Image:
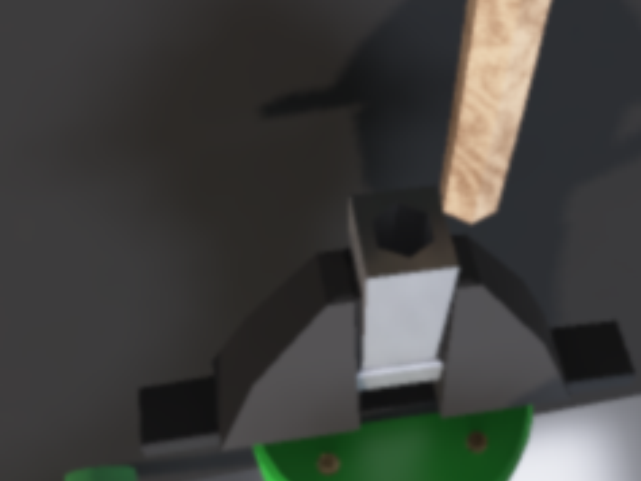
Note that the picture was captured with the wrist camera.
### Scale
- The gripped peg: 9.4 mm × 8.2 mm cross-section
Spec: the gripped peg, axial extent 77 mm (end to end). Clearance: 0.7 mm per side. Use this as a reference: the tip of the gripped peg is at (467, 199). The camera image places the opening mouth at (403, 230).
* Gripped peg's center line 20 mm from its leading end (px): (485, 115)
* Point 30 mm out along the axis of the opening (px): (415, 109)
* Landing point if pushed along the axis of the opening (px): (461, 225)
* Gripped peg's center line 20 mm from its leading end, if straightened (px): (485, 117)

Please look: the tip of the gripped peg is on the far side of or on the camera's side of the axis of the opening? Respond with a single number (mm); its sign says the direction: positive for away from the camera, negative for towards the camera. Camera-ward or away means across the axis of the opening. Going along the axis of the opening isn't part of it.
3.1

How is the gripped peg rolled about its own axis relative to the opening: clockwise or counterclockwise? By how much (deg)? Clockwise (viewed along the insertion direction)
7° clockwise
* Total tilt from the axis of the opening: 1°
